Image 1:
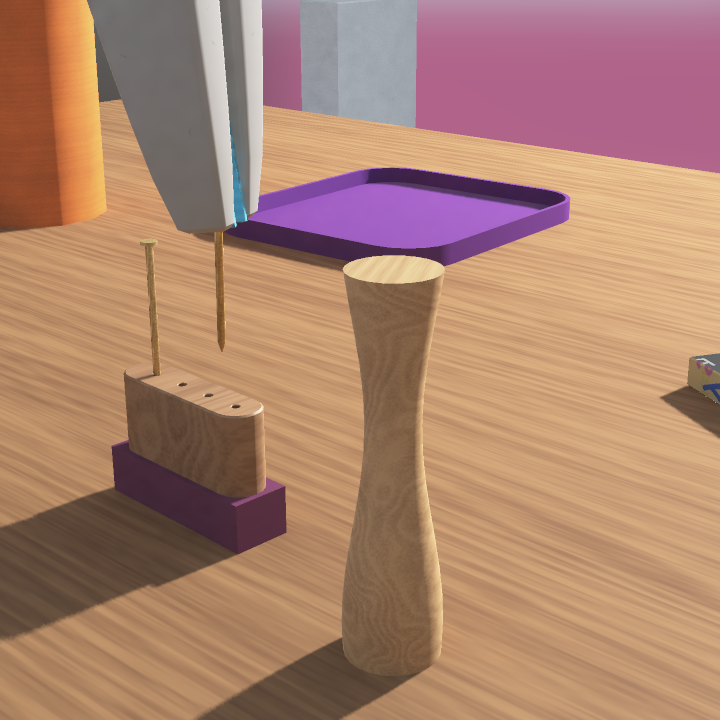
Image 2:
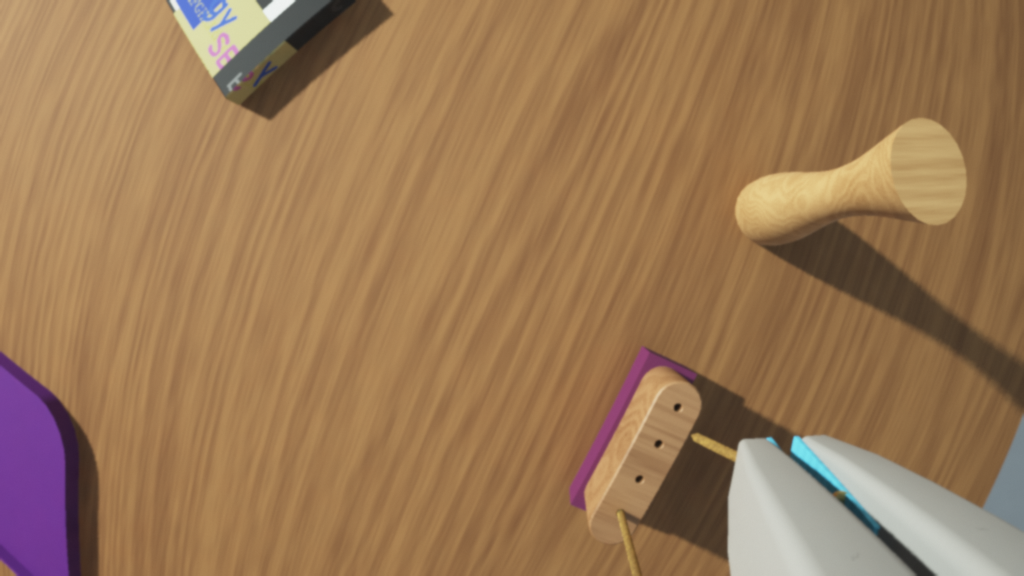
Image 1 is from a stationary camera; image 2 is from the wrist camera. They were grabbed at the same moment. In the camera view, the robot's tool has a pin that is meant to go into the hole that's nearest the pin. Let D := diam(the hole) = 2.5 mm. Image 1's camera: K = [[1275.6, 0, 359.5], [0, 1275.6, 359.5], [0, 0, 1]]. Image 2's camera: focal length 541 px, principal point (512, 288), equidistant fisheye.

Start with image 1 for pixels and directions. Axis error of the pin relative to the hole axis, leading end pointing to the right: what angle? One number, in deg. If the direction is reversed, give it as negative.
-1
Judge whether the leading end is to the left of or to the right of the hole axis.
left
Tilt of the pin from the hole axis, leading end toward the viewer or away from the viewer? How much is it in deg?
away, 11 degrees
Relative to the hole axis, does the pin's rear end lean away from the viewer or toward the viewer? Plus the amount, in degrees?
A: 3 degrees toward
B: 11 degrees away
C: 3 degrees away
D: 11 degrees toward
D
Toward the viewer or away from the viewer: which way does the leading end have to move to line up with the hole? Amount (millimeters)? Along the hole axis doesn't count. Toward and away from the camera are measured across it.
toward, 1 mm
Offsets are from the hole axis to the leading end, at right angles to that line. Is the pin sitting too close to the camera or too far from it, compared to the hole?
Too far
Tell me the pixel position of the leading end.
(222, 351)
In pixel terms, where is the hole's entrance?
(235, 406)
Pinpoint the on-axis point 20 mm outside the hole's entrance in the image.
(232, 338)
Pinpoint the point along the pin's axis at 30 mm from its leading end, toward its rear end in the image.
(219, 253)
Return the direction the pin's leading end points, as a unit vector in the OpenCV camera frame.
[-0.03, 0.86, 0.51]
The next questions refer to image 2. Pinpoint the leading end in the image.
(691, 435)
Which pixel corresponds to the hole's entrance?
(678, 407)
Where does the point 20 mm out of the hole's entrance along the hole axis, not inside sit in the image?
(695, 427)
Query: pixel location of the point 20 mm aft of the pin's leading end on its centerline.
(726, 452)
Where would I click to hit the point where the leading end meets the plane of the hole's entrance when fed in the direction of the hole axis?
(678, 418)
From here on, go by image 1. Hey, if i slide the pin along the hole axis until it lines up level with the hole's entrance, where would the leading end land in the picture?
(224, 405)
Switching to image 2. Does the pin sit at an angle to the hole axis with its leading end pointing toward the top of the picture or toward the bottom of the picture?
down
